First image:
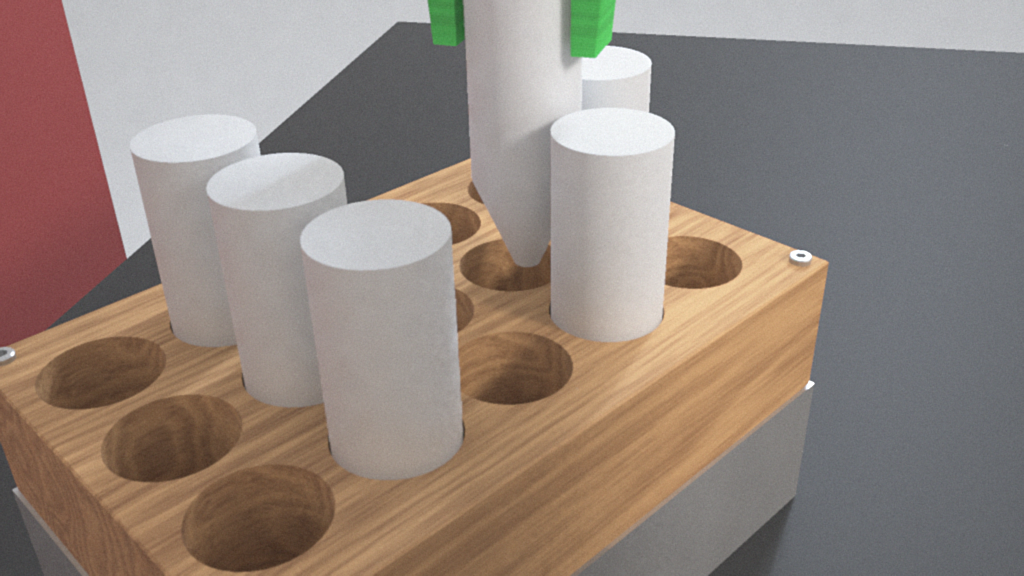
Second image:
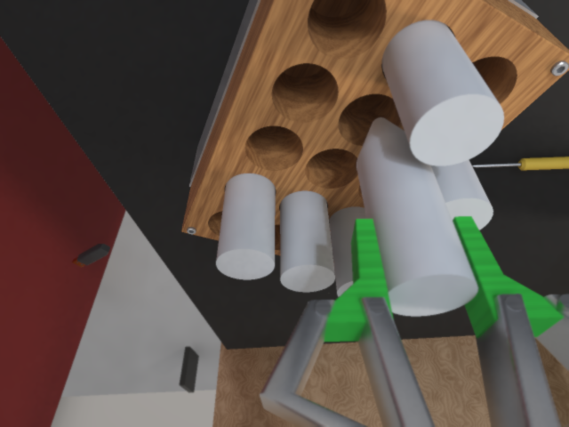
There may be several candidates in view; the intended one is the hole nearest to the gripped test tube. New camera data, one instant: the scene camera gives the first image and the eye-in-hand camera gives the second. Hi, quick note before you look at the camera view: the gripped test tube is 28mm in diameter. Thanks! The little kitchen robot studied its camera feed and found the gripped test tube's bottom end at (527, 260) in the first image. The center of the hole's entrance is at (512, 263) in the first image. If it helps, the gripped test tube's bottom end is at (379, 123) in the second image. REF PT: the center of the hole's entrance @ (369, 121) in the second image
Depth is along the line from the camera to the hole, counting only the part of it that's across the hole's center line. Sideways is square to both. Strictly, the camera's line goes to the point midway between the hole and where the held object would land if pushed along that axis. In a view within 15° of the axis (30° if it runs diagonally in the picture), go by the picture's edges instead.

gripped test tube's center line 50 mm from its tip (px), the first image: (524, 82)
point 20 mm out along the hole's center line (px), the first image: (510, 197)
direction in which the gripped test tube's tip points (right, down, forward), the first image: [0.02, 0.86, 0.52]
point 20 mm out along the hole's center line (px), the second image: (376, 149)
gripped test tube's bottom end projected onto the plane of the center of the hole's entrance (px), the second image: (378, 121)
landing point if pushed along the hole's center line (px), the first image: (527, 266)

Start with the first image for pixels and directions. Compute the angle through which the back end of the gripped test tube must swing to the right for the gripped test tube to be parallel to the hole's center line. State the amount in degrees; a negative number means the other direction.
0.0

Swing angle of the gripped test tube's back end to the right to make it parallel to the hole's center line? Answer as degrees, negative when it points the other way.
0.0

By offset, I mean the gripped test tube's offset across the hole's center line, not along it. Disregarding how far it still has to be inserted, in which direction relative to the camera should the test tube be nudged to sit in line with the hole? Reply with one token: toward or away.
away

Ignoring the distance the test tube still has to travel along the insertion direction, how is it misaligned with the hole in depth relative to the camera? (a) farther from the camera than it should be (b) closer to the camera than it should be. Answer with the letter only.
b
